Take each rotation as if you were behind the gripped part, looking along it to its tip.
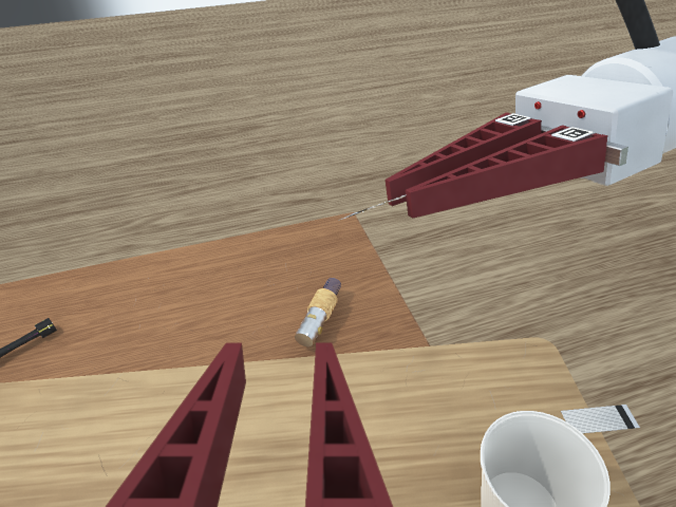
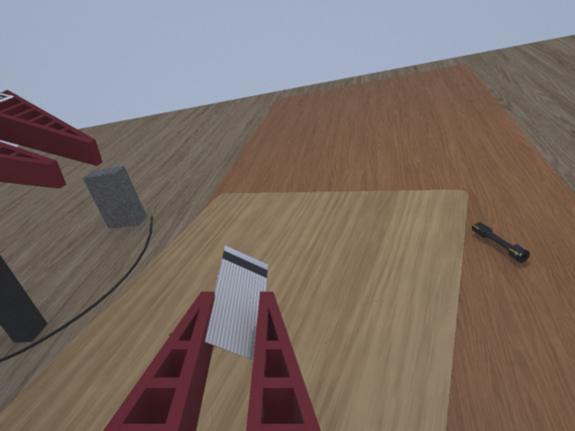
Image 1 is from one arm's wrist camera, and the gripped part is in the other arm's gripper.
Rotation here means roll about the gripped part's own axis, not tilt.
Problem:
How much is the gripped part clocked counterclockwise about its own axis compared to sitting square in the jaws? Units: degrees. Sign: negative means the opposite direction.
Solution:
-30
